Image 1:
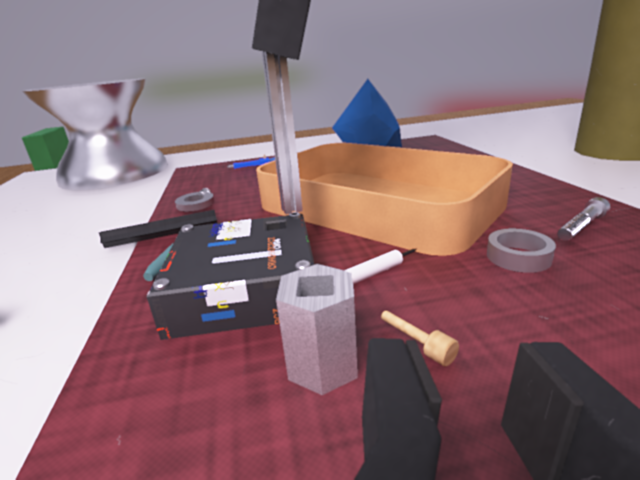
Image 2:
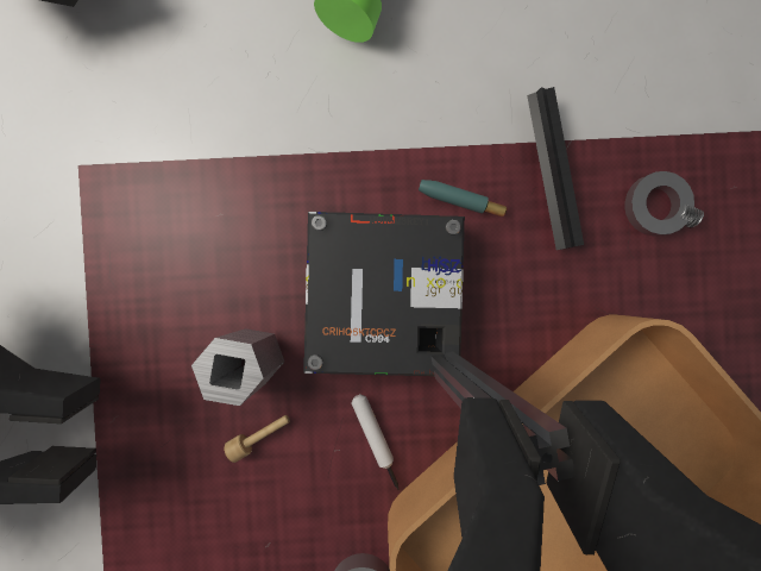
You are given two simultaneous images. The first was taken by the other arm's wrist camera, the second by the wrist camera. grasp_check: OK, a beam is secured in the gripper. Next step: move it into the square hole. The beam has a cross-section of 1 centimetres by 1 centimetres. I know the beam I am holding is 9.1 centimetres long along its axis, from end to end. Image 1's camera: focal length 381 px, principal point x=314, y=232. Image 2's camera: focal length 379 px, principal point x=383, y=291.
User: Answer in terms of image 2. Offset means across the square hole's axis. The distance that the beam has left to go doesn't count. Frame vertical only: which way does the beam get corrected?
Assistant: Toward the top
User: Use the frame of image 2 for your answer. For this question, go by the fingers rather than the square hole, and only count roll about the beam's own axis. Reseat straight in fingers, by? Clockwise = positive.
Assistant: +13°
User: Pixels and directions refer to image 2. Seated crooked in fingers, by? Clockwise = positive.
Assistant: -13°
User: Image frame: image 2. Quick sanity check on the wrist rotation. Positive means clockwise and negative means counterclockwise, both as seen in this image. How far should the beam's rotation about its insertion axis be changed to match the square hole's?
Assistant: 13°
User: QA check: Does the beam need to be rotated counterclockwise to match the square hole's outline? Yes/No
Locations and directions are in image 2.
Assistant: No
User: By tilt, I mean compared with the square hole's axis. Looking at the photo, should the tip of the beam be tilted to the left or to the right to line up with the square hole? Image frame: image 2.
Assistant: To the right.
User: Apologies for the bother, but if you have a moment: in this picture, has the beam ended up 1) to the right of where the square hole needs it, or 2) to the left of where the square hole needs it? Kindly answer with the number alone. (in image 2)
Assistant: 1
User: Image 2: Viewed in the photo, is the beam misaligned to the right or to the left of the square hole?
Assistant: Right
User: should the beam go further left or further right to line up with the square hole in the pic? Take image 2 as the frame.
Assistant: further left
